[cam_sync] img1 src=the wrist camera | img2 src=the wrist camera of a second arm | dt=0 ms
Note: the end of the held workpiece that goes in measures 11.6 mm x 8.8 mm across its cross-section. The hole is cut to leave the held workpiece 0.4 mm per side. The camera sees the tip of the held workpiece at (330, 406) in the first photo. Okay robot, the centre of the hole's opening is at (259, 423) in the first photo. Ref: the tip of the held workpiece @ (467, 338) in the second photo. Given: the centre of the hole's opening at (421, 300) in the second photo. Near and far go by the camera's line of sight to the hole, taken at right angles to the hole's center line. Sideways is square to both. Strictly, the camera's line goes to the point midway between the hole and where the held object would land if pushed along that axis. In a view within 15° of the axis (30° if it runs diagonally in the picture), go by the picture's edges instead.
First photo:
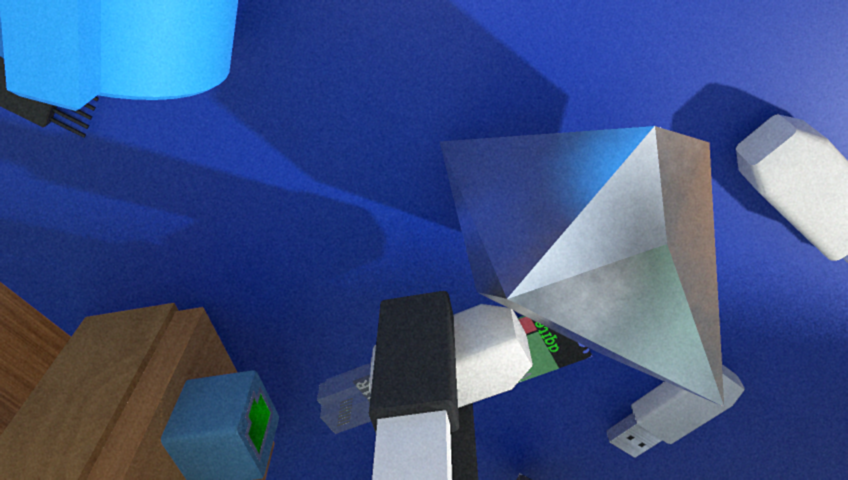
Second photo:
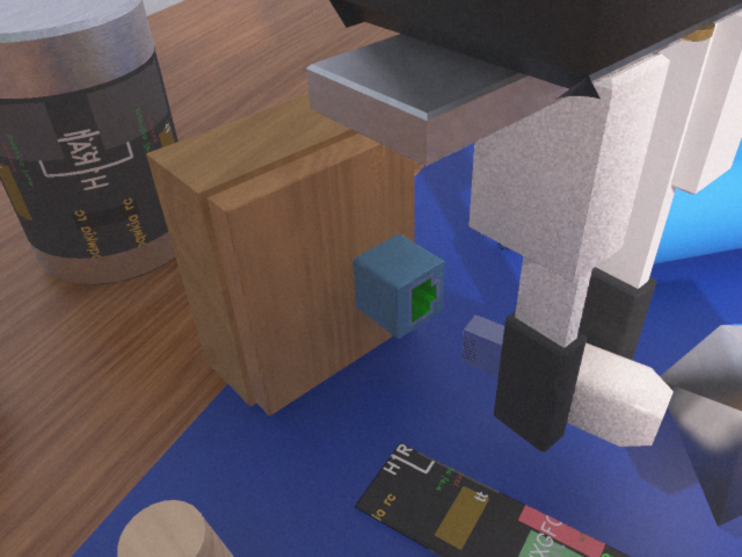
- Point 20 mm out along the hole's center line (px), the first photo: (340, 412)
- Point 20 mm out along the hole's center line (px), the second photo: (476, 337)
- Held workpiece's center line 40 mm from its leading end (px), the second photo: (621, 401)
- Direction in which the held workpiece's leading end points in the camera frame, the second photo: [-0.83, -0.33, 0.45]
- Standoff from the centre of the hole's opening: 17 mm
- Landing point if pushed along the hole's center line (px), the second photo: (421, 306)
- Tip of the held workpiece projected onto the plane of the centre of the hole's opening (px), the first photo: (261, 415)

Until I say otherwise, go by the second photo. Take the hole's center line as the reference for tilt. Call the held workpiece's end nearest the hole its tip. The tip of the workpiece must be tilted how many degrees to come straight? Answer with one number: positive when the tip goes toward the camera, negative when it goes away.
-10°

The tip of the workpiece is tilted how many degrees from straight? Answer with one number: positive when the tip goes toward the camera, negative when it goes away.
+10°

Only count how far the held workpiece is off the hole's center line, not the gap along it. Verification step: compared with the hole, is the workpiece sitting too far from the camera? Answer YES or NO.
YES

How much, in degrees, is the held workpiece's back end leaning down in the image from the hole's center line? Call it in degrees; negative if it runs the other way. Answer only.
-12

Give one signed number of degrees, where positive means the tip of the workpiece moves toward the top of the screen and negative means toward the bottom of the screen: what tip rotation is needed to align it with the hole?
12
